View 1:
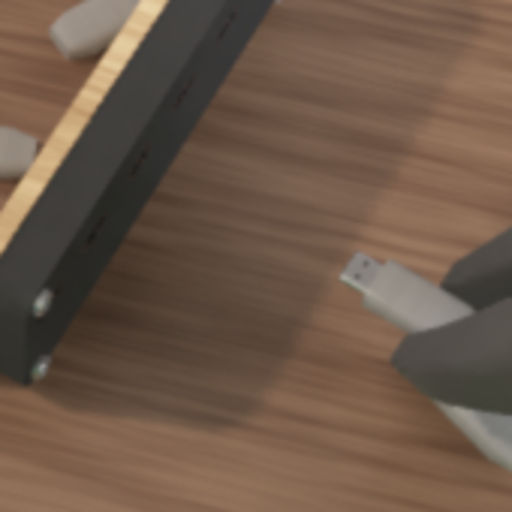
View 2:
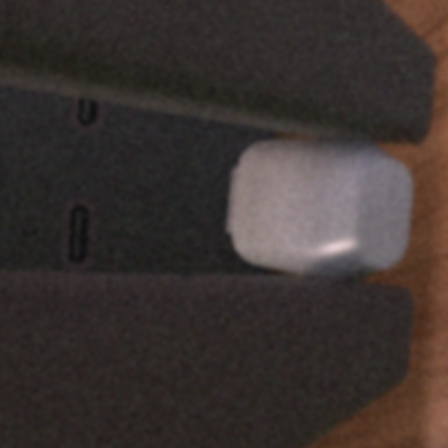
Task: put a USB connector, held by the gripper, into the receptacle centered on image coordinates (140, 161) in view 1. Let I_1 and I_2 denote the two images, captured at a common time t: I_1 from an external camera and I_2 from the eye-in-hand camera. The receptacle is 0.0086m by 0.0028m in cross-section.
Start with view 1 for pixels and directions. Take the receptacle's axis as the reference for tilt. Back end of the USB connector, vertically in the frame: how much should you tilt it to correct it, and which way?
4°, up
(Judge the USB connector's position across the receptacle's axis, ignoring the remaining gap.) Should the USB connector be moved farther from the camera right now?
No
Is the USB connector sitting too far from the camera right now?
Yes
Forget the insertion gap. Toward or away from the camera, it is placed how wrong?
Too far away from the camera
